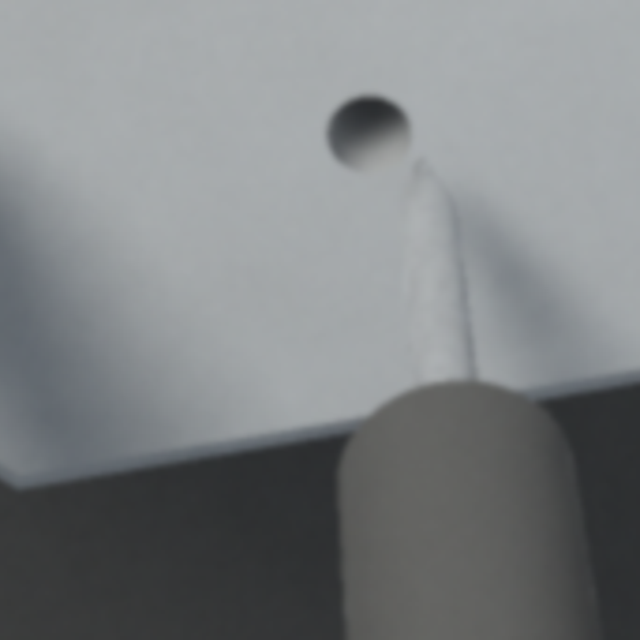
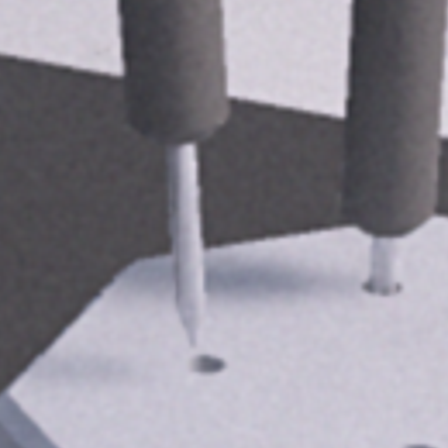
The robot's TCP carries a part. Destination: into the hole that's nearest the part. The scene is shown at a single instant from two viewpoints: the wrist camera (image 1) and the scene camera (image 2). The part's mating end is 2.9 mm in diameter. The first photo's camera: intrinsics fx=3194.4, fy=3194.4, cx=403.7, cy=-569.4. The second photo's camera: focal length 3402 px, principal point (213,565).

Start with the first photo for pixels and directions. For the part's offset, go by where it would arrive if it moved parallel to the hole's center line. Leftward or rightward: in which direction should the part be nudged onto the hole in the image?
Leftward

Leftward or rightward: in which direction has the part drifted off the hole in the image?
Rightward

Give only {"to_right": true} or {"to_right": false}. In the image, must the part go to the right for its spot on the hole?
{"to_right": false}

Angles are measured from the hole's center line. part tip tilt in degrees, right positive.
-3

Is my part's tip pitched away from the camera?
No.
